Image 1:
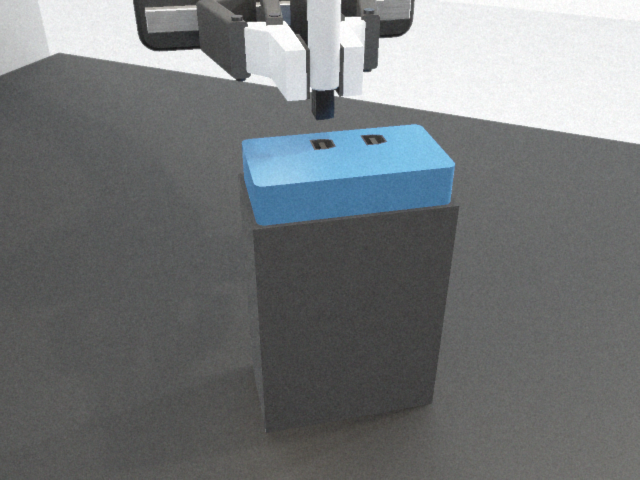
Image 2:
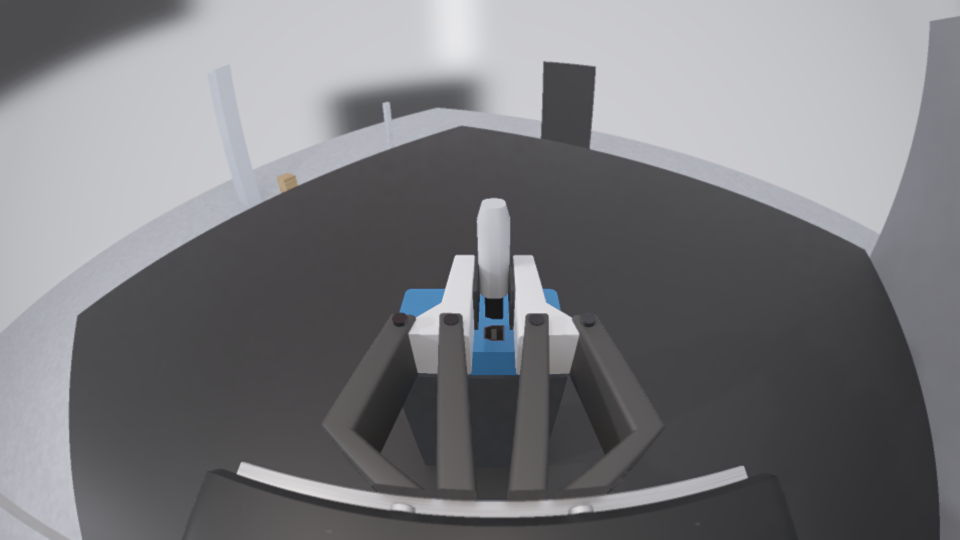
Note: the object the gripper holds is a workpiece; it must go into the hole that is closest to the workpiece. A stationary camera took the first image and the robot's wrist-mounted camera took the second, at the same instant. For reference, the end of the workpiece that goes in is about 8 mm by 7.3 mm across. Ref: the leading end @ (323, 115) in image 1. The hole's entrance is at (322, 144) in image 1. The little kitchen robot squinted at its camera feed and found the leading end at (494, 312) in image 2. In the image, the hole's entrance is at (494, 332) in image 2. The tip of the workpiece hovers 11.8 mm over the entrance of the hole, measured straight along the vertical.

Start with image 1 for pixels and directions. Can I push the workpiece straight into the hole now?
Yes. It's lined up and straight, so push it straight in.
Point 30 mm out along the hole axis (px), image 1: (323, 69)
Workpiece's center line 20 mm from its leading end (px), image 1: (323, 64)
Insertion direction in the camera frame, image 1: [-0.01, 0.83, 0.55]
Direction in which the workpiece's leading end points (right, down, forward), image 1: [-0.01, 0.83, 0.55]
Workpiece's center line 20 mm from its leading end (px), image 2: (494, 273)
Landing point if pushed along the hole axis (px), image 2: (494, 332)
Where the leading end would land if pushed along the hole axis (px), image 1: (323, 144)
